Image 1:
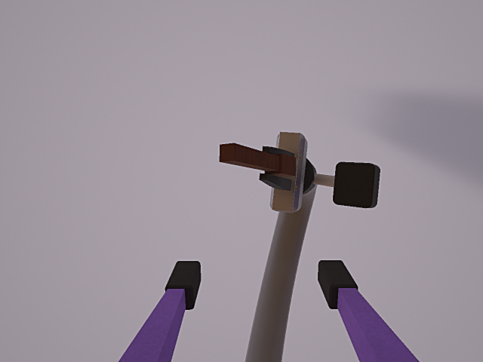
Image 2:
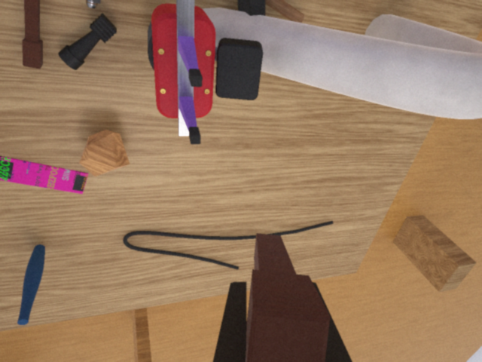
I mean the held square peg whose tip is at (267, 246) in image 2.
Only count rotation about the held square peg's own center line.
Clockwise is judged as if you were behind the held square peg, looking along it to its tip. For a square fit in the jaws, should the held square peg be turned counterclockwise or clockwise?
counterclockwise
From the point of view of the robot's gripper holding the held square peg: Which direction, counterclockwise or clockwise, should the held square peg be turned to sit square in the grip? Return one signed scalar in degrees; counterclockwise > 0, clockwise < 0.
6
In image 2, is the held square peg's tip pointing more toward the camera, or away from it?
away
